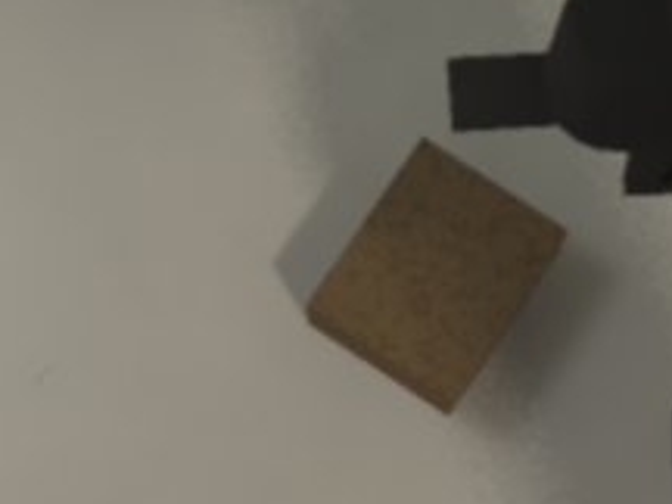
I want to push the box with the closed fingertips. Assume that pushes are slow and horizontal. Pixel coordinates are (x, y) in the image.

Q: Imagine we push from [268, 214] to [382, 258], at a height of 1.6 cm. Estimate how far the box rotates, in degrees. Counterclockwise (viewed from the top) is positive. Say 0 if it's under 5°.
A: 0
